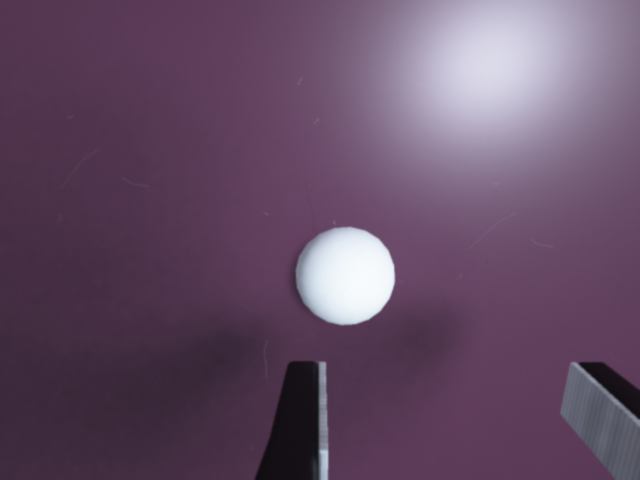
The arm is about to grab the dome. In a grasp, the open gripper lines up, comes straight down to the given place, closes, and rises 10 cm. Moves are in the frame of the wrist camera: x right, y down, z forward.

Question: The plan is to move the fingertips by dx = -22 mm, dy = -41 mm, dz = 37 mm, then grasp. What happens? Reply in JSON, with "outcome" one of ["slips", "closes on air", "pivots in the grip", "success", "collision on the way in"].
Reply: {"outcome": "slips"}

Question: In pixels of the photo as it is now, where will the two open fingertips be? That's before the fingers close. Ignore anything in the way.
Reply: [268, 250] and [452, 251]

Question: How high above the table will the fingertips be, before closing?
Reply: 15 mm
